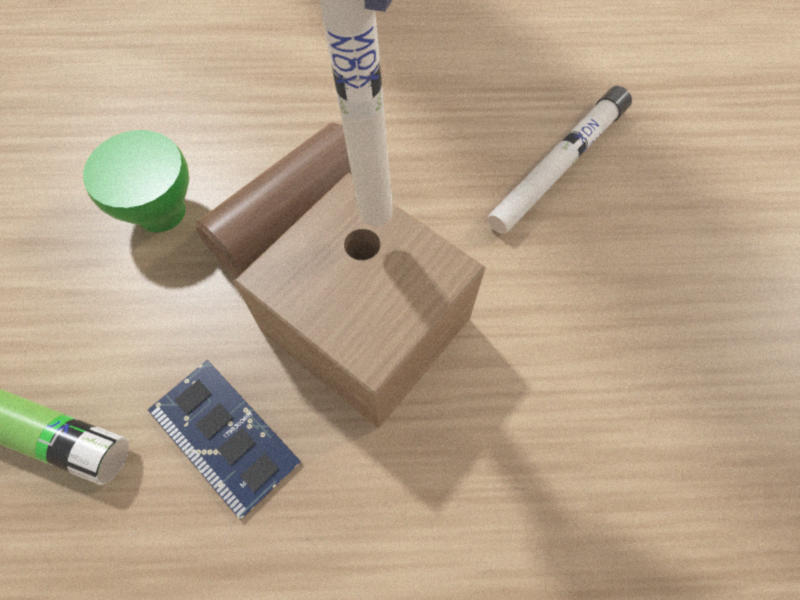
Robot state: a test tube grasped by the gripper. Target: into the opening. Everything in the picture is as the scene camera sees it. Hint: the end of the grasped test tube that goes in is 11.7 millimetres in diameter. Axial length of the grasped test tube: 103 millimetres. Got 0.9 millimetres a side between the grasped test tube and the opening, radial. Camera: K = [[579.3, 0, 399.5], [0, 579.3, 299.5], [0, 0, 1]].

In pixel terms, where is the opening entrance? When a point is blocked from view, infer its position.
(362, 244)
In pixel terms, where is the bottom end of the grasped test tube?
(376, 213)
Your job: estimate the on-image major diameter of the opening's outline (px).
37
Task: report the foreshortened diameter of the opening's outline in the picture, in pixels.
32
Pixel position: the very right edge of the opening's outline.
(380, 243)
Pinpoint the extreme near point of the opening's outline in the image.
(363, 260)
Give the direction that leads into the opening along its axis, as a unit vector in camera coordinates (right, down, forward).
[-0.01, 0.42, 0.91]
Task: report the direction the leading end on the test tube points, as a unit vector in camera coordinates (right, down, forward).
[0.04, 0.44, 0.90]
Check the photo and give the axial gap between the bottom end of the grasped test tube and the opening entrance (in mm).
16.3
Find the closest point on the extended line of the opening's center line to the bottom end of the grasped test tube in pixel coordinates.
(360, 220)
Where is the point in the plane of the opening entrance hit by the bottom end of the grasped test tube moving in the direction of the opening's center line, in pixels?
(377, 238)
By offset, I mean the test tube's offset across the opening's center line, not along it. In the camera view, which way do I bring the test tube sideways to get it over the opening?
To the left
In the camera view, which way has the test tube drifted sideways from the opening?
To the right
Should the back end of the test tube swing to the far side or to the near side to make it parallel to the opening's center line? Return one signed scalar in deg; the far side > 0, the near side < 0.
-1
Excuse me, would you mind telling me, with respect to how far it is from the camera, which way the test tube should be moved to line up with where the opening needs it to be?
Nearer the camera
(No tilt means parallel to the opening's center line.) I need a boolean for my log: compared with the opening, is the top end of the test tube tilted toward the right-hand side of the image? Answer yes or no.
no
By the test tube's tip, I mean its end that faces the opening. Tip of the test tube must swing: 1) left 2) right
1
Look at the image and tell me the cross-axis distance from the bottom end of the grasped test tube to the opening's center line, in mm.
6.1
